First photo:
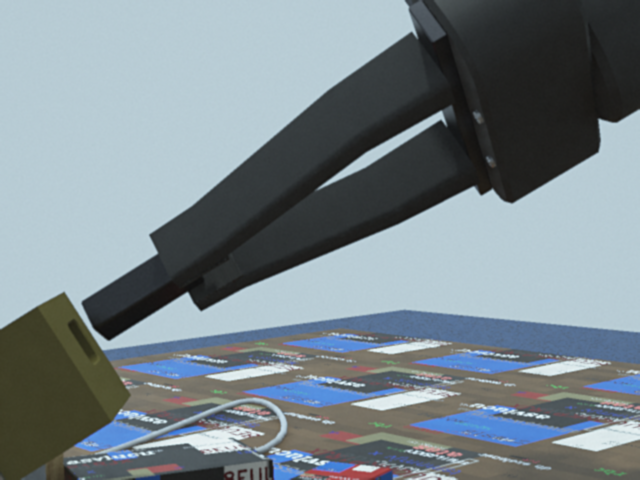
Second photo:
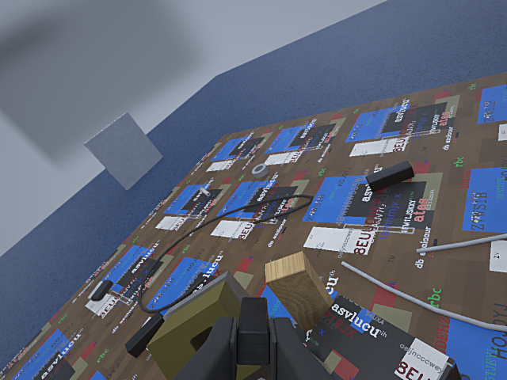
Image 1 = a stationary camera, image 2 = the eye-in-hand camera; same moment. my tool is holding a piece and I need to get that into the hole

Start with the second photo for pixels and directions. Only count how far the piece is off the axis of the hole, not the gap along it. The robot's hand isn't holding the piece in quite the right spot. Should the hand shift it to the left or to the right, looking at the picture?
It should shift it to the left.
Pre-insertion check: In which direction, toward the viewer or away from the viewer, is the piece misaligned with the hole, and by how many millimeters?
Toward the viewer, 25.6 mm
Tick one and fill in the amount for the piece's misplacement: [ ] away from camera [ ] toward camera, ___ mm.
Toward camera, 25.6 mm
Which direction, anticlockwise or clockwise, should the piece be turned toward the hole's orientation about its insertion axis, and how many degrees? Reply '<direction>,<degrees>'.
anticlockwise,33
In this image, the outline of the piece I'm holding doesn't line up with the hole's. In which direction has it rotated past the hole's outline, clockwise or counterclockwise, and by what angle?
Clockwise, 33°.
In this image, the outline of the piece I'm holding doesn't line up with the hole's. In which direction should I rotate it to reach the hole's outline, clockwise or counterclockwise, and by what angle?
Counterclockwise, 33°.
